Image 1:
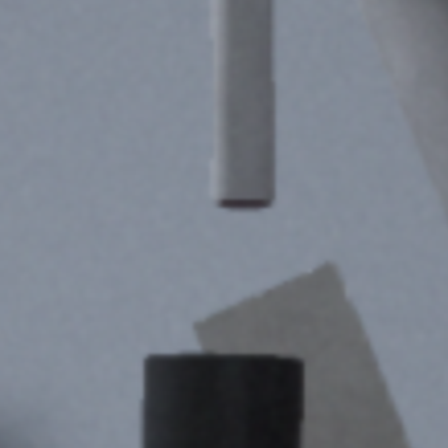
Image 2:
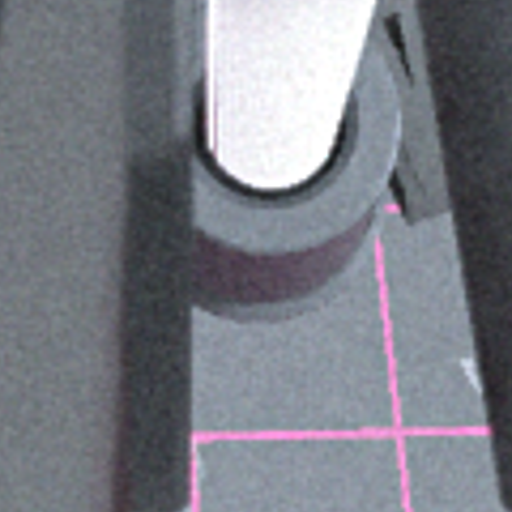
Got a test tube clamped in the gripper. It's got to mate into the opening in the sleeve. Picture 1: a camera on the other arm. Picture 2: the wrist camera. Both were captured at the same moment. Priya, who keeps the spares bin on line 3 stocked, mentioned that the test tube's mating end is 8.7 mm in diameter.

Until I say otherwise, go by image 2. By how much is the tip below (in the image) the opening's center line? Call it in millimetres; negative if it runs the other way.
5
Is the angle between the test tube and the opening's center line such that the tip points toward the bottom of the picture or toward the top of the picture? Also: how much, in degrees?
0°
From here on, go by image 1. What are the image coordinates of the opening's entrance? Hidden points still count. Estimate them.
(224, 357)
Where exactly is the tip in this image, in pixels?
(243, 204)
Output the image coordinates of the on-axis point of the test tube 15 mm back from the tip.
(243, 101)
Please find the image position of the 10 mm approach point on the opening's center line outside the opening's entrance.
(225, 282)
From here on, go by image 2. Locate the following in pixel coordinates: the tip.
(268, 126)
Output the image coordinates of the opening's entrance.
(267, 117)
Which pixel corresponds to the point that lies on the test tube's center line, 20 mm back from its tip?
(279, 60)
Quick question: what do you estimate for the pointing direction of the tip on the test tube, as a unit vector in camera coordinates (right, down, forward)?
[0.01, 0.38, 0.92]
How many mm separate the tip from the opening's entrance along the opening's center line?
22 mm
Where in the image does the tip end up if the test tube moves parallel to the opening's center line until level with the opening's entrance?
(260, 181)
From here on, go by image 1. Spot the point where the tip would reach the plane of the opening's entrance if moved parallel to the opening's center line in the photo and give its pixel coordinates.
(242, 359)
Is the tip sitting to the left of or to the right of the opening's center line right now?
right
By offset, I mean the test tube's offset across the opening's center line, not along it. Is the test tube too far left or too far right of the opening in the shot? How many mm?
Right, 2 mm
